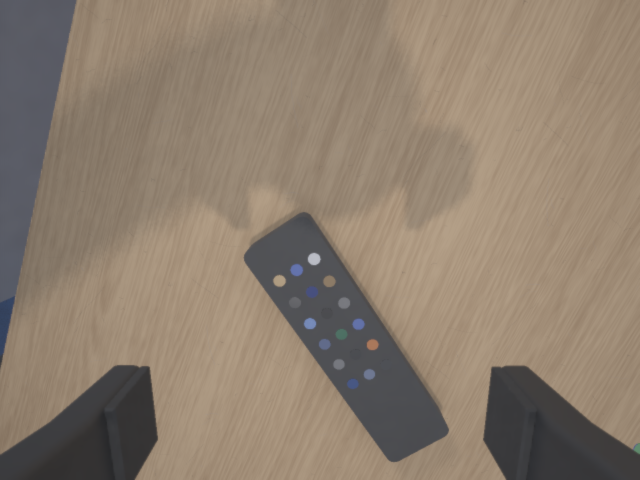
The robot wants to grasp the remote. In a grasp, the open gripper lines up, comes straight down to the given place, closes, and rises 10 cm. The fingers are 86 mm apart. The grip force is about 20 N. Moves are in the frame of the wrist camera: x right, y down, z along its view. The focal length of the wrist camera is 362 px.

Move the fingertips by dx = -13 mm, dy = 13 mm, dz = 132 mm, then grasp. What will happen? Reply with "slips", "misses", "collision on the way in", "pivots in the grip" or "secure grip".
collision on the way in

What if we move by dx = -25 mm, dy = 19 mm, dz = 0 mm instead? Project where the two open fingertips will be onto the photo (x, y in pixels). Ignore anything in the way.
(58, 479) and (391, 479)

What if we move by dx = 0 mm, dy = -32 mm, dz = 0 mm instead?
(154, 280) and (486, 280)
